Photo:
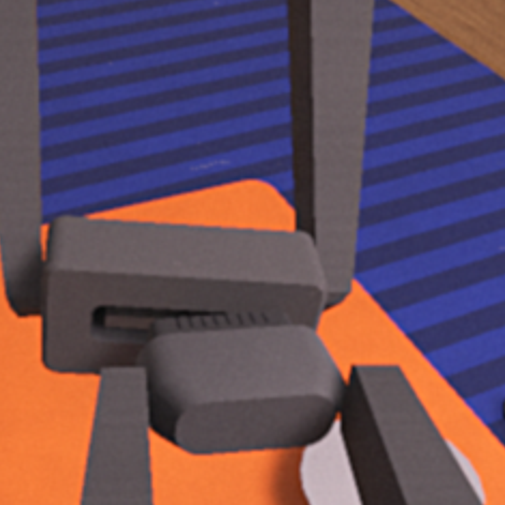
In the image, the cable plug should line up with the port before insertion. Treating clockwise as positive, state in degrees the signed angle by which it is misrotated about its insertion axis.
-5°

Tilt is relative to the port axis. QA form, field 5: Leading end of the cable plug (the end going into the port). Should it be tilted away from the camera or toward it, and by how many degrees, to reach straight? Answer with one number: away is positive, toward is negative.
-5°

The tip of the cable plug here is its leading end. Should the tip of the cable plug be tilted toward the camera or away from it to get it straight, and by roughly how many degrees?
Toward the camera, 5°

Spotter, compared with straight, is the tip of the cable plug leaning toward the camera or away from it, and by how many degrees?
Away from the camera, 5°

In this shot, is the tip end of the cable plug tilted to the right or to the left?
It's tilted to the left.

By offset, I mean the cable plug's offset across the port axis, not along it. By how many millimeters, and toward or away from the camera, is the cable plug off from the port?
1.6 mm away from the camera.

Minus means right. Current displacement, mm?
-9.7 mm

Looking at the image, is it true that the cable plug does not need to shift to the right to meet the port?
Yes
